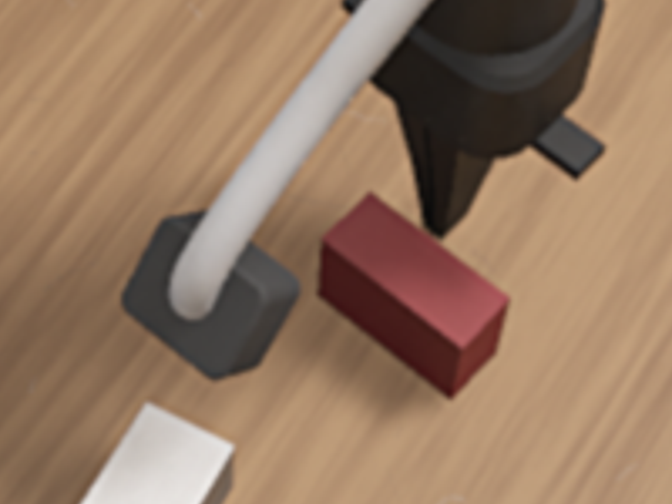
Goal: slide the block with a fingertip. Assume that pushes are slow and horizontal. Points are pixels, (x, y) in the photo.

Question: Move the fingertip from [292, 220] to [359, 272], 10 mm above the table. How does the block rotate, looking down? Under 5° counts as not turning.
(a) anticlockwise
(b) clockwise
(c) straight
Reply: c
